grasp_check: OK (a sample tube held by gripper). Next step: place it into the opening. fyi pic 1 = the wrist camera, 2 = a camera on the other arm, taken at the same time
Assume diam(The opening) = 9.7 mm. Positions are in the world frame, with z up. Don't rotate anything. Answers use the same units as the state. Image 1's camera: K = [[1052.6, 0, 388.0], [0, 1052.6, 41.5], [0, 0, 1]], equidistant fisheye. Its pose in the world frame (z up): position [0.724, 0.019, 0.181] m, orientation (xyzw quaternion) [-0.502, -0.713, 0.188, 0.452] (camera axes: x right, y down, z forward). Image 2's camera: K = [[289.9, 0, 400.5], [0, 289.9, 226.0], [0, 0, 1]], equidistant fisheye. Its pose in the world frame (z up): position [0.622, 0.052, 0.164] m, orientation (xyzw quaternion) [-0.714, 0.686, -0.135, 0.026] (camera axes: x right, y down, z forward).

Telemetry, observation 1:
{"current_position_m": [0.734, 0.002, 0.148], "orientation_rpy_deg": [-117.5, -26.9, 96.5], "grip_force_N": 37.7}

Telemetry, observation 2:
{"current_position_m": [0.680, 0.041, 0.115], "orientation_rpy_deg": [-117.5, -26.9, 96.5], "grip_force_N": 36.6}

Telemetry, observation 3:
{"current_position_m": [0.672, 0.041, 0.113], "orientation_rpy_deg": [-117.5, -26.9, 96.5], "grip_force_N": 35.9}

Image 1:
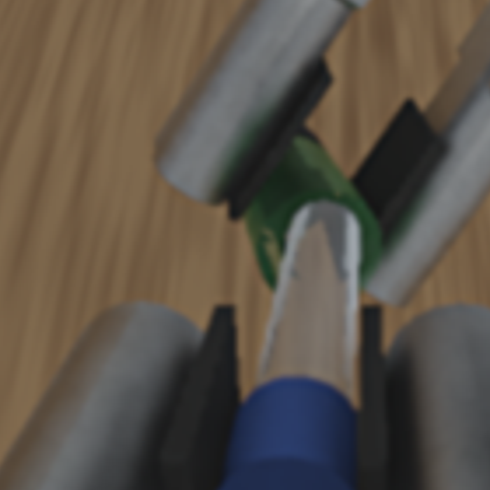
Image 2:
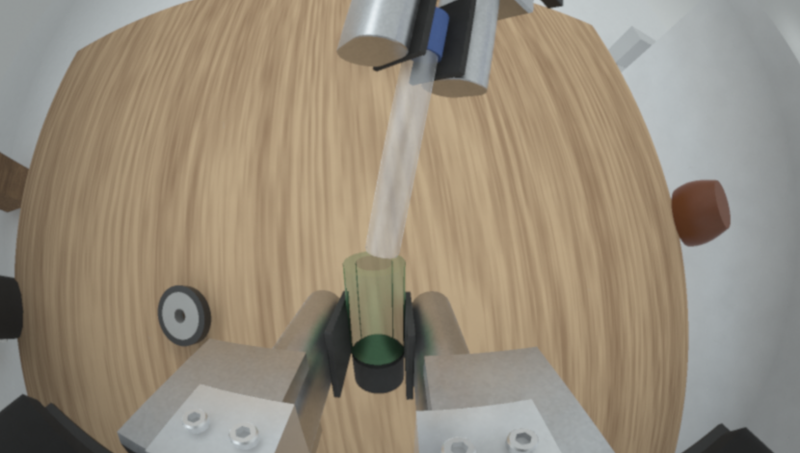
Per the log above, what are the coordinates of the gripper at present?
[0.672, 0.041, 0.113]

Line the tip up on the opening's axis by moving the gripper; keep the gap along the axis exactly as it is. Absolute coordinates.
[0.674, 0.043, 0.110]

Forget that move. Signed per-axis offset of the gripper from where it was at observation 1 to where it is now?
[-0.062, 0.039, -0.035]
